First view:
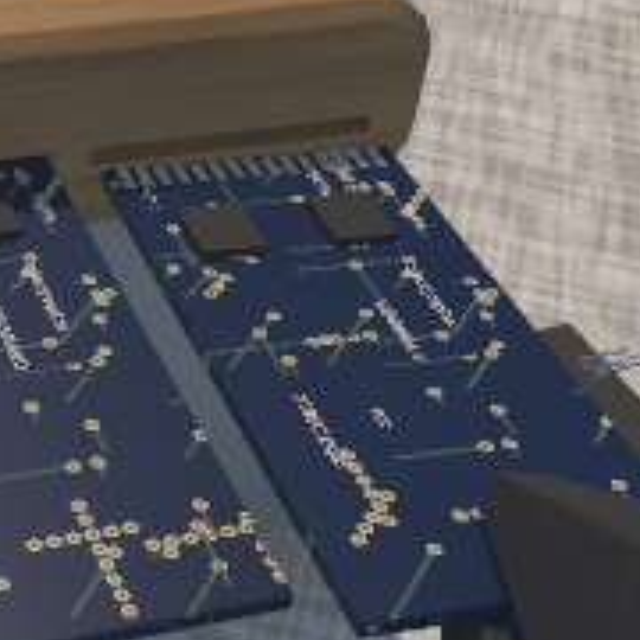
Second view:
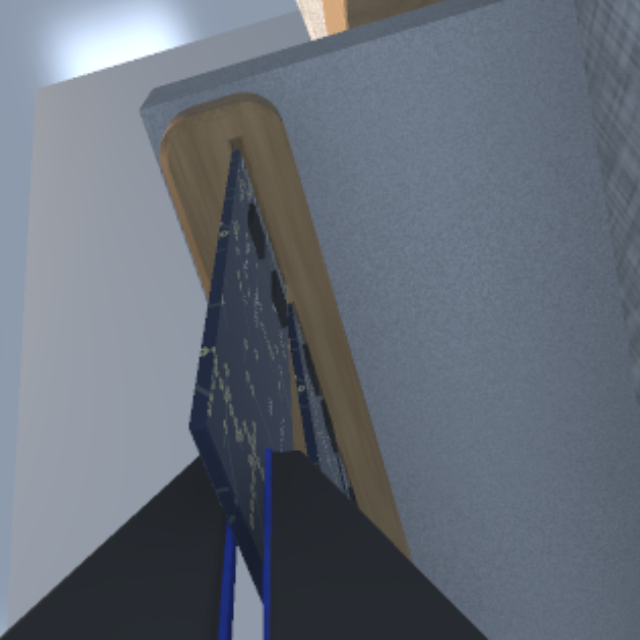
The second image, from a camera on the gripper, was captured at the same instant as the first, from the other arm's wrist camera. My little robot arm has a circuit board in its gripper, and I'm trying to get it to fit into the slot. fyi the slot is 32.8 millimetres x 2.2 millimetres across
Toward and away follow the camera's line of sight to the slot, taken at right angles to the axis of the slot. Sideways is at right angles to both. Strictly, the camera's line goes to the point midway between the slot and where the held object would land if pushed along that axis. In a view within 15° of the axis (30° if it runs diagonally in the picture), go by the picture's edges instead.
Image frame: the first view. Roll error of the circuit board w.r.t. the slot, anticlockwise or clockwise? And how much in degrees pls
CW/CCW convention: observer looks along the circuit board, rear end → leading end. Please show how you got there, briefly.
Across its leading end, its midline runs from (101, 175) to (385, 151)
Matched to the slot, that would run from (101, 175) to (385, 151)
So it's rolled about 0°
Answer: 0 deg
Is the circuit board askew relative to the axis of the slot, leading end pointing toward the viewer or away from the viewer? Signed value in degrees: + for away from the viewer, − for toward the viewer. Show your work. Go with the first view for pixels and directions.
If it were straight, the circuit board would be seen about 44° from end-on
It's seen about 38° from end-on
Its rear end leans 44 - 38 = 6° toward the viewer, so its leading end points away from the viewer
Answer: 6
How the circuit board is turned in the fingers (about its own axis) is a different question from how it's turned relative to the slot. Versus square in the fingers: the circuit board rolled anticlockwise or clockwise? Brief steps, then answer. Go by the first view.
Across its leading end, its midline runs from (101, 175) to (385, 151)
Square in the fingers, that would run from (109, 141) to (375, 184)
So it's rolled about 15° anticlockwise
Answer: Anticlockwise
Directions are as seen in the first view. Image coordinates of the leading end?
(245, 163)
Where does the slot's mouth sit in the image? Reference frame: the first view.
(234, 143)
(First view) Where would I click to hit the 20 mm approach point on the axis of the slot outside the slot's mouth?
(313, 256)
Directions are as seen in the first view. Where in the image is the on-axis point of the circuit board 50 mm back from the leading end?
(451, 463)
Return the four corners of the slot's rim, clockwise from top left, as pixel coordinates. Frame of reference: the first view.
(92, 152), (372, 118), (368, 135), (90, 169)
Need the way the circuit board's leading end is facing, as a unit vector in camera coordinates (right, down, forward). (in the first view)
[-0.26, -0.48, 0.84]
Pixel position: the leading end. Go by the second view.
(260, 224)
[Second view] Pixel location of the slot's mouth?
(259, 216)
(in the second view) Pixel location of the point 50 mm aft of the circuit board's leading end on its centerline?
(254, 417)
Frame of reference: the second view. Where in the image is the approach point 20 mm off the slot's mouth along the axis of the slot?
(264, 260)
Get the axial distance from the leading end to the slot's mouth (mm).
3.7 mm
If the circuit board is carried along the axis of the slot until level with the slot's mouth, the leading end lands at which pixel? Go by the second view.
(259, 217)
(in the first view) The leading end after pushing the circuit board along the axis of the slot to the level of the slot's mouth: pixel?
(232, 143)
